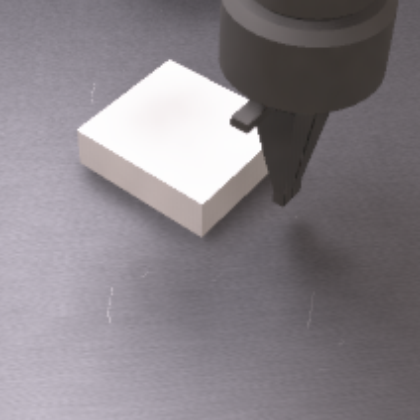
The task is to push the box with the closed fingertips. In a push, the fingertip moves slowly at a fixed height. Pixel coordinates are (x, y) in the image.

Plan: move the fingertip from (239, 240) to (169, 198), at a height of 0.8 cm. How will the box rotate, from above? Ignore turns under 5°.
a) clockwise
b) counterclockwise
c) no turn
a

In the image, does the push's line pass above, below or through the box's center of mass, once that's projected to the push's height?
Below it

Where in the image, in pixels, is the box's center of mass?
(184, 142)

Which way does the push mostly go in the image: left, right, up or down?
left
